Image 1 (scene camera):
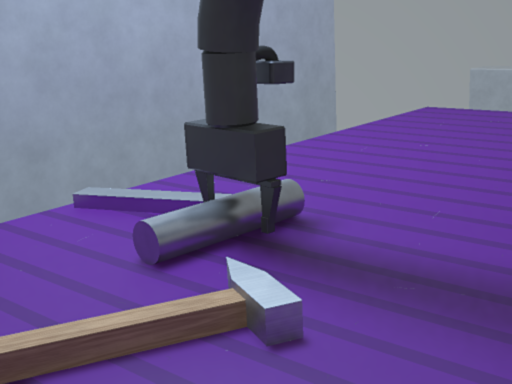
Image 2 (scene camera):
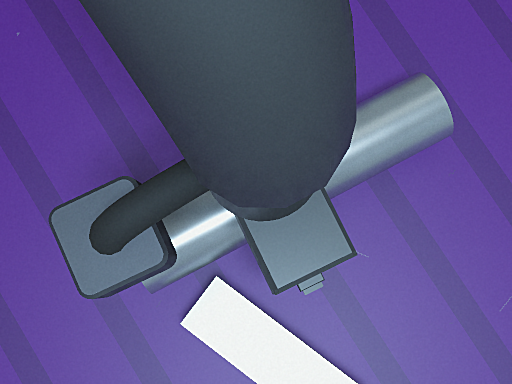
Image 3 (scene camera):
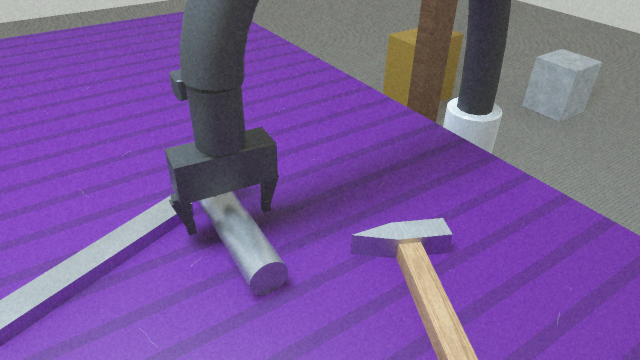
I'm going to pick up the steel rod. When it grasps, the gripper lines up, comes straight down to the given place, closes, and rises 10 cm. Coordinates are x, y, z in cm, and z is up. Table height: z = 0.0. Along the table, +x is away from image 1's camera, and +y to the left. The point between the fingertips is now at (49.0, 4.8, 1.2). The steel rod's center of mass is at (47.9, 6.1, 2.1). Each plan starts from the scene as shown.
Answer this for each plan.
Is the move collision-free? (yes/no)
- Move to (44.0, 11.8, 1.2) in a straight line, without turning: yes
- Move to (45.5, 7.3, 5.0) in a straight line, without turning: yes
